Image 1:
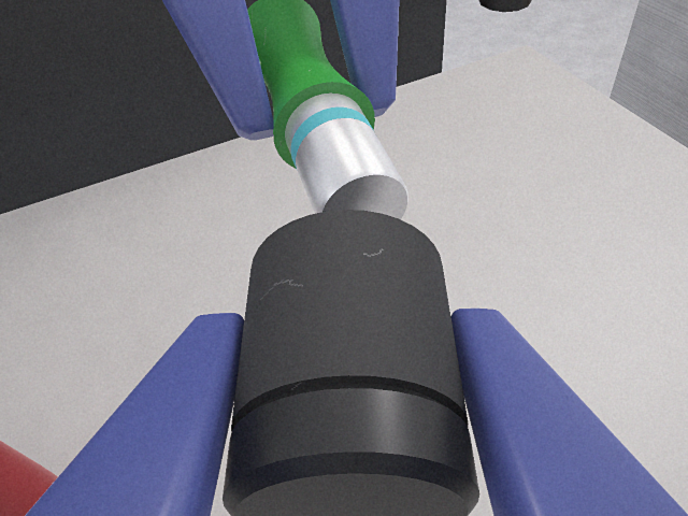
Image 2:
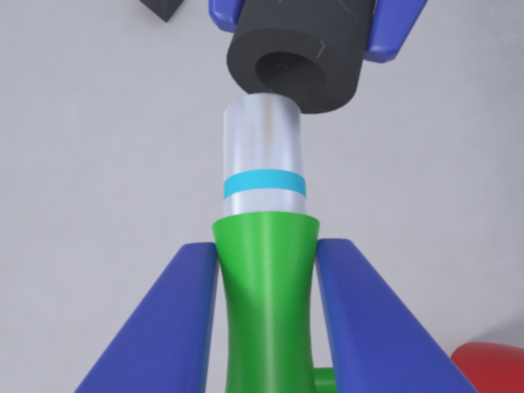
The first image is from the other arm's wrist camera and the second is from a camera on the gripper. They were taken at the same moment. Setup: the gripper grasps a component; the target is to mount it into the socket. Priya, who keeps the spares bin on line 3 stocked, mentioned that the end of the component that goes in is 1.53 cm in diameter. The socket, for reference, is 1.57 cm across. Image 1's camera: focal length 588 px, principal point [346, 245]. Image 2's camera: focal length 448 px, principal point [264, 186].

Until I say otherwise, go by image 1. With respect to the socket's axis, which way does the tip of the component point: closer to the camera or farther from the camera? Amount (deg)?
1° closer
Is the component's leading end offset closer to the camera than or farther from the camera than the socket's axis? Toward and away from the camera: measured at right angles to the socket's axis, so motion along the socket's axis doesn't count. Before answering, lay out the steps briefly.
Image 1: tip at [365, 211], socket at [346, 278]
Image 2: tip at [262, 112], socket at [290, 76]
Let g be the gap along the axis, d the offset away from image 1's camera, and s the offset to the right in image 1
s ≈ 3.2 mm
In image 1 it looks 10.6 mm out along the axis: 0.78 g - 0.63 d + 0.01 s = 10.6
In image 2 it looks 8.2 mm out along the axis: 0.82 g + 0.57 d + 0.06 s = 8.2
Solving: g = 11.5 mm, d = -2.5 mm
So: Closer
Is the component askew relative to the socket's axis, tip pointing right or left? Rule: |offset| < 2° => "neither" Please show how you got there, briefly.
Tip at [365, 211]
50 mm back along its center line: [292, 62]
If it were straight, that would be at [356, 49]
The difference has a component of 65.1 px left
At about 4.61 px/mm, that's 65.1 / 4.61 = 14.1 mm
Its rear end leans asin(14.1 / 50) = 16° that way, so its tip points right
So: Right
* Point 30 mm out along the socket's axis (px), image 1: [344, 151]
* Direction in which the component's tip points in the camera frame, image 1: [0.30, 0.68, -0.67]
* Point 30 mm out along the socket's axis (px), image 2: [253, 204]
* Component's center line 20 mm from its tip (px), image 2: [265, 208]
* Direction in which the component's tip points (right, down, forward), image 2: [-0.03, -0.94, 0.34]
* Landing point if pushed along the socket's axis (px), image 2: [276, 66]
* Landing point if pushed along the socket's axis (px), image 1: [367, 266]
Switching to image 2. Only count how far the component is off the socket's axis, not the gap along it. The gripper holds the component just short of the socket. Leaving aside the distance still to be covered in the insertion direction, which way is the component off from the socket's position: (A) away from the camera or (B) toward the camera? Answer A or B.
B
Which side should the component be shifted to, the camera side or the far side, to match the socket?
The far side, 2.1 mm.
